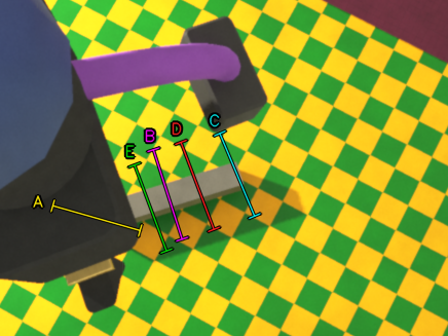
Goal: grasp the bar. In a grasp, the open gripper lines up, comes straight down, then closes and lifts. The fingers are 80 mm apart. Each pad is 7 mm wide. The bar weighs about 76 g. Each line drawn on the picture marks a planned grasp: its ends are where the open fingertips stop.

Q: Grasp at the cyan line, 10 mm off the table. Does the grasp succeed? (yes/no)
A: yes
